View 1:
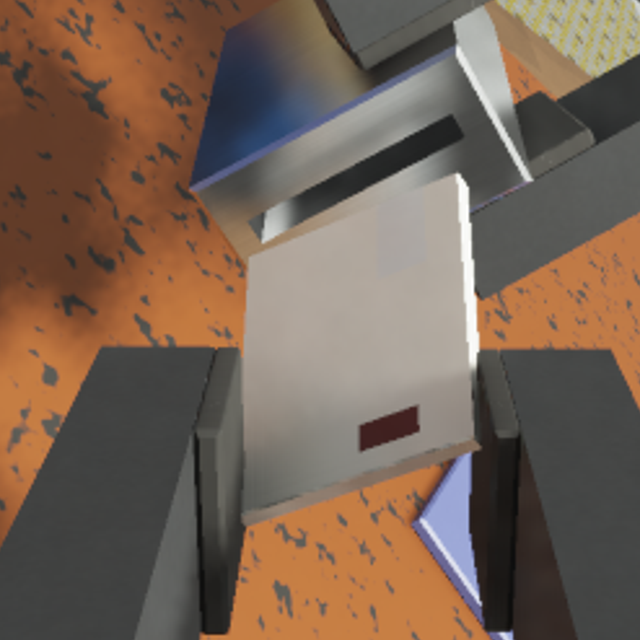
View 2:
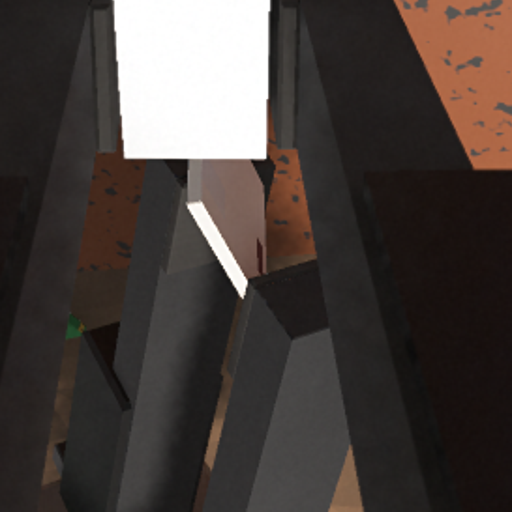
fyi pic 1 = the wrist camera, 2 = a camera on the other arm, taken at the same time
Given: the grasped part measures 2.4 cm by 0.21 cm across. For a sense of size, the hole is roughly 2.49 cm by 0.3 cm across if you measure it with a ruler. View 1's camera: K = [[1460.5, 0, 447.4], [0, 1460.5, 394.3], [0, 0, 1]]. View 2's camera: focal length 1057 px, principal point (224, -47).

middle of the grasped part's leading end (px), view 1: (355, 221)
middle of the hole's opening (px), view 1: (354, 179)
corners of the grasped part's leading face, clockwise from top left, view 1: (248, 255), (457, 171), (466, 184), (260, 267)
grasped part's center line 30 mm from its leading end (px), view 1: (356, 465)
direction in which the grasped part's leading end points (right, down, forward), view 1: [-0.04, -0.79, 0.61]
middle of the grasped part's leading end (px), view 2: (195, 131)
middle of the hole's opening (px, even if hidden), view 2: (192, 77)
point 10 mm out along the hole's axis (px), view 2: (194, 132)
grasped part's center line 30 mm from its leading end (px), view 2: (256, 243)
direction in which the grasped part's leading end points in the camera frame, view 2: [-0.30, -0.71, -0.64]
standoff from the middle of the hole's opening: 9.9 mm
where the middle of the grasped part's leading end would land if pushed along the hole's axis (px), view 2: (194, 77)
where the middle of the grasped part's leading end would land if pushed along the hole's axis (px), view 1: (355, 180)

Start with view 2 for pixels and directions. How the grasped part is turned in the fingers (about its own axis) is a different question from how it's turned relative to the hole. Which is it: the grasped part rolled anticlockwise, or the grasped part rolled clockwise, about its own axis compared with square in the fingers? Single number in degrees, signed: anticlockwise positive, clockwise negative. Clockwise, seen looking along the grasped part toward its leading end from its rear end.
30

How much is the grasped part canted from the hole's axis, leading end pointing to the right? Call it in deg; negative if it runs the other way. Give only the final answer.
-18

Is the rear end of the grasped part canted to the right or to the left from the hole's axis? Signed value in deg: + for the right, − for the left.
18

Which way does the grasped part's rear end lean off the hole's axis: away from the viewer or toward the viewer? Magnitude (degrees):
away, 9°

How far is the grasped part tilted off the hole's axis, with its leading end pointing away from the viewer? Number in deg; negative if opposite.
-9
